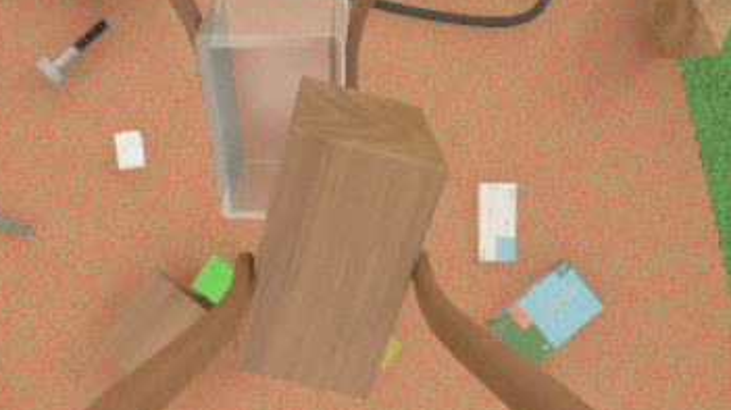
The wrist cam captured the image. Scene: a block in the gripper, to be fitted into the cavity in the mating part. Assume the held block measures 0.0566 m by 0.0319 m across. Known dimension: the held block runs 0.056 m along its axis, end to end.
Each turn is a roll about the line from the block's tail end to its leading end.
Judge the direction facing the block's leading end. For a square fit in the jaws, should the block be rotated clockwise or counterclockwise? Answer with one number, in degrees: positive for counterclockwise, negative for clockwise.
-16.3
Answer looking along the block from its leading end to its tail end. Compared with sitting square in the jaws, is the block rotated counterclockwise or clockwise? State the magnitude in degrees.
counterclockwise, 16.3 degrees
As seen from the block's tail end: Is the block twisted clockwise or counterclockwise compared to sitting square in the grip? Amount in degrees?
clockwise, 16.3 degrees
